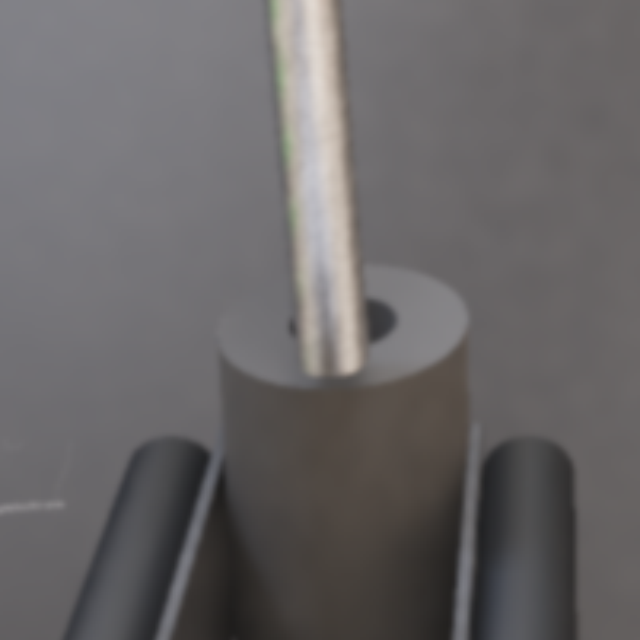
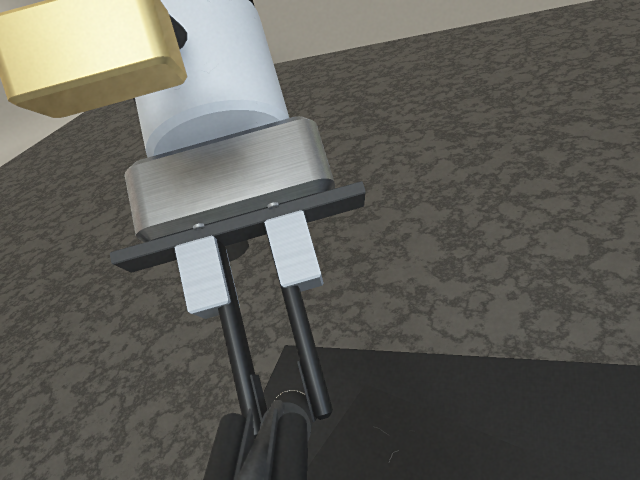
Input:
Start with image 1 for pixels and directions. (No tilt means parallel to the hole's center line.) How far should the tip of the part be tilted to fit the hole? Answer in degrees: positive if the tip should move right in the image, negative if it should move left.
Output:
-2.4°

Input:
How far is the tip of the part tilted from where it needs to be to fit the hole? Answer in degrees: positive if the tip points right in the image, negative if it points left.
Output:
+2.4°

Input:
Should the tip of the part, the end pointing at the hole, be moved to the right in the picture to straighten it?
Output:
No

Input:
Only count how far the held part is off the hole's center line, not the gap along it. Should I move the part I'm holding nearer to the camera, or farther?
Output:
I should move it farther.

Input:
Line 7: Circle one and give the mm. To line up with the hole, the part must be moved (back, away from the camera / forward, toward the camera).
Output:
Back, away from the camera, 8.7 mm

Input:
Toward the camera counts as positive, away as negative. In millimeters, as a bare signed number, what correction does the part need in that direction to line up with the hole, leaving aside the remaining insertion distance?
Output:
-8.7

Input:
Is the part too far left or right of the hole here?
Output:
left
